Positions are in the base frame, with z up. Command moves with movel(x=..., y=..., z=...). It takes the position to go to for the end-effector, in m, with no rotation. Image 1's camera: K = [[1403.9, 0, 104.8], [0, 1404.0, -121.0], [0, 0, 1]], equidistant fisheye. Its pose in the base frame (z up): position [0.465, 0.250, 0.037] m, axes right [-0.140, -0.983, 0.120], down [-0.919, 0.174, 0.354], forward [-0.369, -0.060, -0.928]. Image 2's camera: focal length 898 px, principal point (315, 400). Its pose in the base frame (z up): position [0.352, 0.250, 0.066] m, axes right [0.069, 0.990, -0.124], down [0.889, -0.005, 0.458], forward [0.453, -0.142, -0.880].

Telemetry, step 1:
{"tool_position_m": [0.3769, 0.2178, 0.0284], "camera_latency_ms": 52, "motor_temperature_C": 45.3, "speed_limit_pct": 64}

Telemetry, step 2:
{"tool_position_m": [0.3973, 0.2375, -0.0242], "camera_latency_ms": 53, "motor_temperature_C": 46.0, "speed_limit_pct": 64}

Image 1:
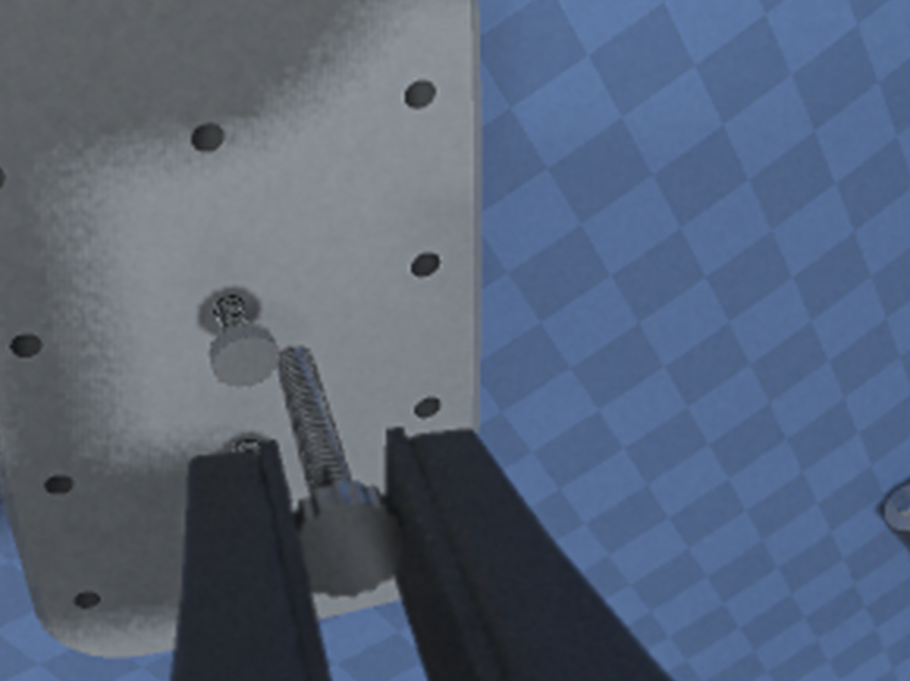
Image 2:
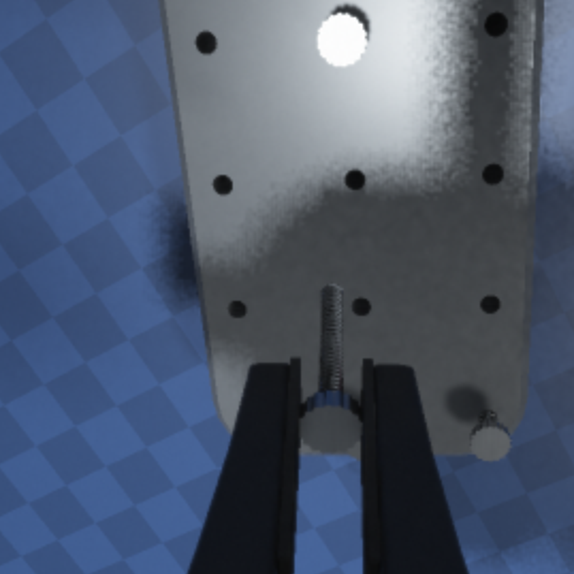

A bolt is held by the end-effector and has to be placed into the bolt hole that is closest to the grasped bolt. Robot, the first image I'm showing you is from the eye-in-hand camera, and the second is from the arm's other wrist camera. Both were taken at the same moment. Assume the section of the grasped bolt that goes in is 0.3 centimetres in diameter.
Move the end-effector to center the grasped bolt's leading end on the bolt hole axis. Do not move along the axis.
movel(x=0.3926, y=0.2372, z=-0.0242)
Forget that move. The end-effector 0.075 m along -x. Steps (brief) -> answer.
Now at [0.3973, 0.2375, -0.0242]
Move by [-0.0750, 0.0000, 0.0000]
x: 0.3973 - 0.0750 = 0.3223
y: 0.2375 + 0.0000 = 0.2375
z: -0.0242 + 0.0000 = -0.0242
Final answer: movel(x=0.3223, y=0.2375, z=-0.0242)
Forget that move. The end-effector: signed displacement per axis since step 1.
[0.0204, 0.0197, -0.0526]
